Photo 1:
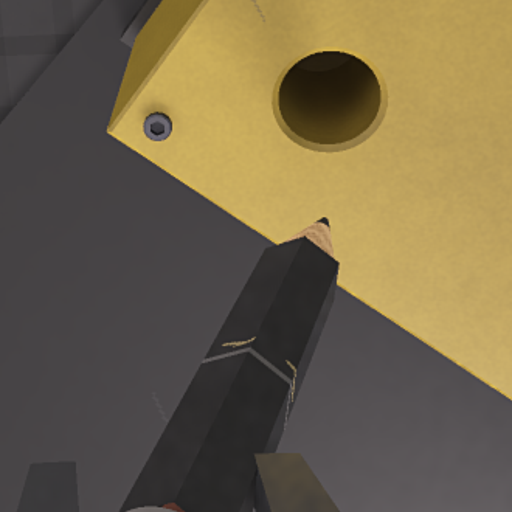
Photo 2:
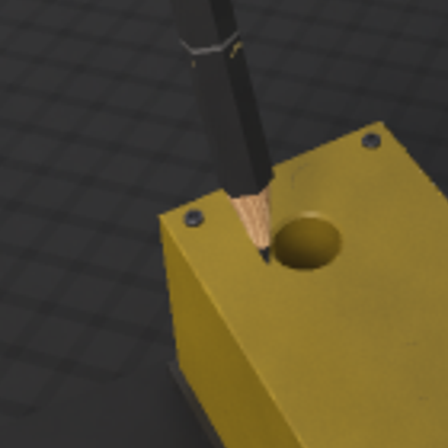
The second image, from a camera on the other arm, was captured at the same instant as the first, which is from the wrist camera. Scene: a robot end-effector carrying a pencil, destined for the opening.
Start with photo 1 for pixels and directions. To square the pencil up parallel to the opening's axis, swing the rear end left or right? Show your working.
Leading end at [324, 220]
50 mm back along its center line: [247, 386]
If it were straight, that would be at [348, 427]
The difference has a component of 94.6 px left
At about 9.92 px/mm, that's 94.6 / 9.92 = 9.5 mm
Its rear end leans asin(9.5 / 50) = 11° that way, so its leading end points right
Answer: right
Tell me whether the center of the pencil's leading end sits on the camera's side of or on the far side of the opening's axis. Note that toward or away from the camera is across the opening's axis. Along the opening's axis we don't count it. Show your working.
Photo 1: leading end at [324, 220], opening at [329, 100]
Photo 2: leading end at [268, 262], opening at [306, 240]
Let g be the gap along the axis, d the offset away from photo 1's camera, and s the offset to the right in photo 1
s ≈ -2.8 mm
In photo 1 it looks 16.5 mm out along the axis: 0.34 g + 0.94 d + 0.02 s = 16.5
In photo 2 it looks -3.4 mm out along the axis: 0.67 g - 0.69 d - 0.26 s = -3.4
Solving: g = 8.7 mm, d = 14.5 mm
Answer: far side
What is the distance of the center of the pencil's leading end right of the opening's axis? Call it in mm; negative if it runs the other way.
-2.8
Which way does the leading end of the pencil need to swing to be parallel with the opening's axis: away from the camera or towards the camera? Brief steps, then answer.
Leading end at [324, 220]
50 mm back along its center line: [247, 386]
If it were straight, that would be at [348, 427]
The difference has a component of 41.5 px towards the camera
At about 8.33 px/mm, that's 41.5 / 8.33 = 5.0 mm
Its rear end leans asin(5.0 / 50) = 6° that way, so its leading end points away from the camera
Answer: towards
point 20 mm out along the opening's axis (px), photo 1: [337, 153]
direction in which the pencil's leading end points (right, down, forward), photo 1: [0.40, -0.30, 0.87]
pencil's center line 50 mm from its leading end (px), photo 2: [211, 44]
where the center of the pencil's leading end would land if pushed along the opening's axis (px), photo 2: [270, 292]
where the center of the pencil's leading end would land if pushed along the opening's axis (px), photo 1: [321, 195]
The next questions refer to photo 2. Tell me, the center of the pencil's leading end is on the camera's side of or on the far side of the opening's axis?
camera's side
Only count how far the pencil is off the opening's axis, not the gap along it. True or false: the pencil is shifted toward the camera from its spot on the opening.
True
